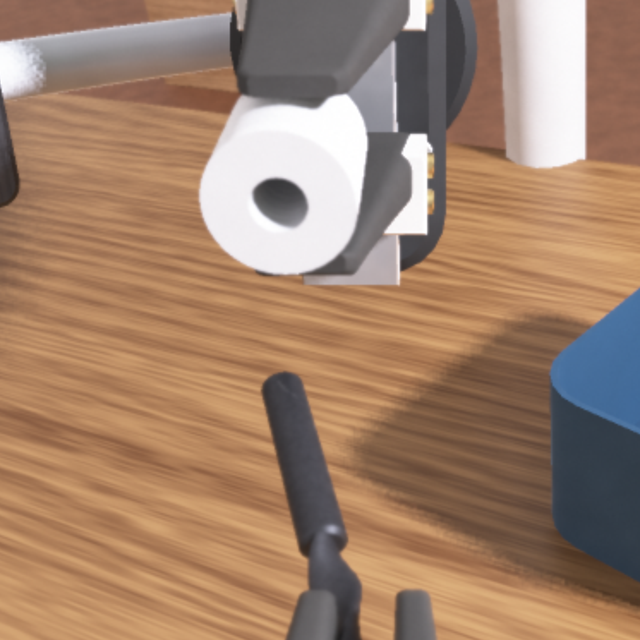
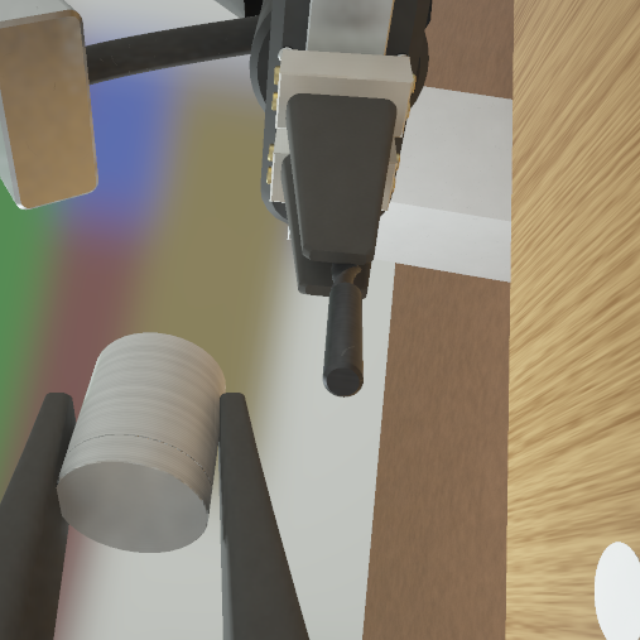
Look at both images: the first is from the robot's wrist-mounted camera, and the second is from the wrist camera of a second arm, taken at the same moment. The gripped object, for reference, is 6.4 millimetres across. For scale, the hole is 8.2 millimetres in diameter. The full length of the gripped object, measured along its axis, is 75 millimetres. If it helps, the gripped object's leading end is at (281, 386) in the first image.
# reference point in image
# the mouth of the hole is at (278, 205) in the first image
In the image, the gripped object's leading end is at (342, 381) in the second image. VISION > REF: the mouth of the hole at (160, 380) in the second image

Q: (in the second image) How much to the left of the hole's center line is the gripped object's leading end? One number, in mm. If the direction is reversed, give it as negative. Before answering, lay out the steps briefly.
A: Leading end at (342, 381), hole at (160, 380)
Gap along the axis ≈ 1.7 mm
Pushed straight in, it lands at (343, 389)
Its miss has a component of 183.0 px right
Scale that way ≈ 6.28 px/mm
Offset = 183.0 / 6.28 = 29.1 mm
Answer: -29.1
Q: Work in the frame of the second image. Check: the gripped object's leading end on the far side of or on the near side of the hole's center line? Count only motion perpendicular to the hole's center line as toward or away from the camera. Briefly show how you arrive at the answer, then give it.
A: The second image: leading end at (342, 381), hole at (160, 380)
The first image: leading end at (281, 386), hole at (278, 205)
Let g be the gap along the axis, d the offset away from the second image's camera, and s the offset to the right in the second image
s ≈ 29.2 mm
In the second image it looks 6.2 mm out along the axis: 0.75 g - 0.66 d + 0.11 s = 6.2
In the first image it looks 8.0 mm across the axis (right is positive): 0.93 d + 0.36 s = 8.0
Solving: g = 1.6 mm, d = -2.7 mm
Answer: Near side
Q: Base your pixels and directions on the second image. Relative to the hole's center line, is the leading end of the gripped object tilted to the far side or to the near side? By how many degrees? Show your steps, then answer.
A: Leading end at (342, 381)
30 mm back along its center line: (345, 303)
If it were straight, that would be at (338, 265)
The difference has a component of 32.8 px to the far side
At about 4.03 px/mm, that's 32.8 / 4.03 = 8.1 mm
Its tail end leans asin(8.1 / 30) = 16° that way, so its leading end points to the near side
Answer: 16 degrees to the near side
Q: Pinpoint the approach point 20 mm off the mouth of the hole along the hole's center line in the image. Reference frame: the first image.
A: (258, 275)
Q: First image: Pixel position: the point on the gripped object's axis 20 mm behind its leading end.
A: (305, 474)
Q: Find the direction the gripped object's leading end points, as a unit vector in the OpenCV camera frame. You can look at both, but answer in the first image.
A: [-0.28, -0.61, 0.74]
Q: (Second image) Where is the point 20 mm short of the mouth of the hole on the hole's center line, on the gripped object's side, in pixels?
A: (178, 300)
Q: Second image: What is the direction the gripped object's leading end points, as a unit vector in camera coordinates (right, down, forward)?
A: [-0.20, 0.36, -0.91]
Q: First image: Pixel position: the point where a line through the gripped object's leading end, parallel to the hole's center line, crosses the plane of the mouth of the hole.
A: (282, 379)
